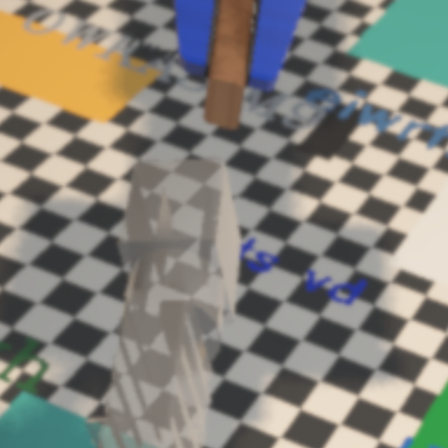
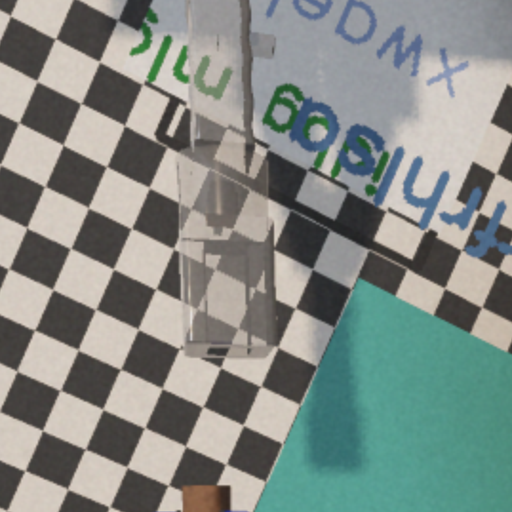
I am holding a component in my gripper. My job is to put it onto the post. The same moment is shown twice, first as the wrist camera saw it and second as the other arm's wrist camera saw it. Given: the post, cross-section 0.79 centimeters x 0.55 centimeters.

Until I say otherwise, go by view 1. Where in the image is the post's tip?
(223, 104)
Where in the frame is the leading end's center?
(189, 203)
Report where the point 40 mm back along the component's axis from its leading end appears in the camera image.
(159, 412)
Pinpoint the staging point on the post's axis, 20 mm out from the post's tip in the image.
(212, 189)
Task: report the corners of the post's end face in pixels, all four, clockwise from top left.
(208, 76), (245, 85), (238, 130), (202, 122)
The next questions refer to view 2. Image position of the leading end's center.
(228, 351)
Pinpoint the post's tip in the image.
(206, 485)
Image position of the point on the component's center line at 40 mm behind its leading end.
(218, 63)
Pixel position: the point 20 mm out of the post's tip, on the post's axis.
(202, 343)
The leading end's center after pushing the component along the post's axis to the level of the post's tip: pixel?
(232, 485)
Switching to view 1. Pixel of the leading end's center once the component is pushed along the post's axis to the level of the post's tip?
(201, 121)
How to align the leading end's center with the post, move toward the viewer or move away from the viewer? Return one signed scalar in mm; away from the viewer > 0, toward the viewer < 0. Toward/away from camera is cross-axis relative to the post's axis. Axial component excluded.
-3.7
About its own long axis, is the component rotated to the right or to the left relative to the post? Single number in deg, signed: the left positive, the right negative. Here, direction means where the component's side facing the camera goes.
18
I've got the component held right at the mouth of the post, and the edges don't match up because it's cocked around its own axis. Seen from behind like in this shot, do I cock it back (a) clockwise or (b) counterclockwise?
a
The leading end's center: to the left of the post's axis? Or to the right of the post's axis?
Left
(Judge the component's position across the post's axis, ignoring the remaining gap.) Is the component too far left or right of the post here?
left
